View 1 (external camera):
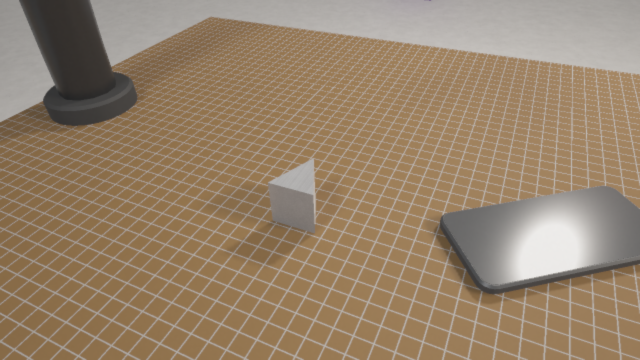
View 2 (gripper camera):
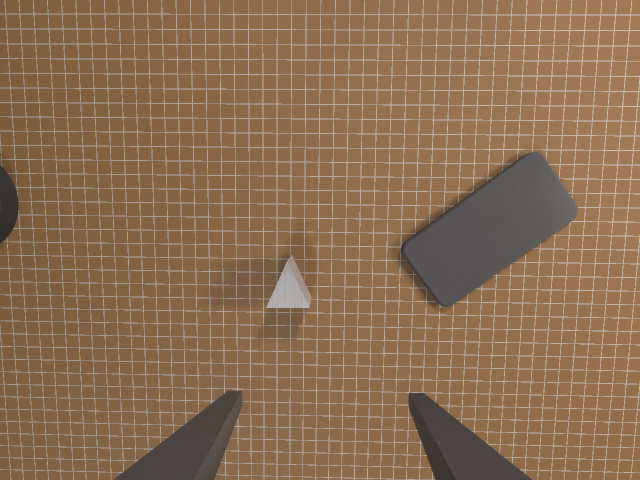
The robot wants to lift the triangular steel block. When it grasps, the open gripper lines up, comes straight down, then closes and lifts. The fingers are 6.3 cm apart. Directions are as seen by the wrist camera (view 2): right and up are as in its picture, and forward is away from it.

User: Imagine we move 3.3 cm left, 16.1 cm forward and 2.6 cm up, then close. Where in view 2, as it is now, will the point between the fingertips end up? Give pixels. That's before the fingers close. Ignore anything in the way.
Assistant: (283, 279)

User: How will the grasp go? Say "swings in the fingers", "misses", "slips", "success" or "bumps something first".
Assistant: success

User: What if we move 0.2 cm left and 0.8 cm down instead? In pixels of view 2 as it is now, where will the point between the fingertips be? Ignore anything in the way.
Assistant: (320, 418)

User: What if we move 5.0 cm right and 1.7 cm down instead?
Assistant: (457, 443)

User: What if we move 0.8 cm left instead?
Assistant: (305, 398)
